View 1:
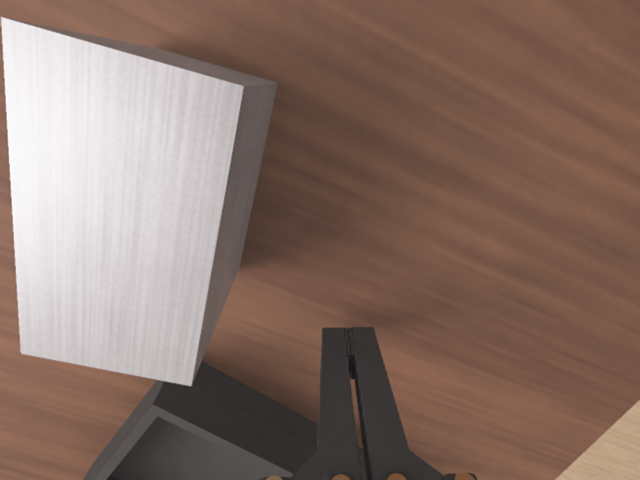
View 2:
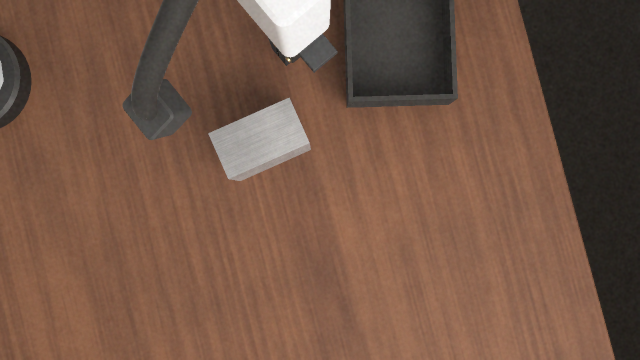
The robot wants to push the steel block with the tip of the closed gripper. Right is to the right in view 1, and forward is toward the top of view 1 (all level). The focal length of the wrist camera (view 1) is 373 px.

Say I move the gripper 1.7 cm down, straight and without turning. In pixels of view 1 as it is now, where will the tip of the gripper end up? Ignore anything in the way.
(344, 314)

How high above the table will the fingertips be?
-0.5 cm

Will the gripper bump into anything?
Yes.

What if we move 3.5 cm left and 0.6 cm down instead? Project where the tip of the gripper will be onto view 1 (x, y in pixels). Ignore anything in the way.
(257, 330)

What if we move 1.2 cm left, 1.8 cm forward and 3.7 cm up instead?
(314, 373)

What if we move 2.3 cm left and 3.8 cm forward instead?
(283, 250)

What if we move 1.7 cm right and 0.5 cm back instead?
(392, 349)

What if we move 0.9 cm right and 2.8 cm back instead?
(366, 394)

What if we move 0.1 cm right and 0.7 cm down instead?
(349, 327)
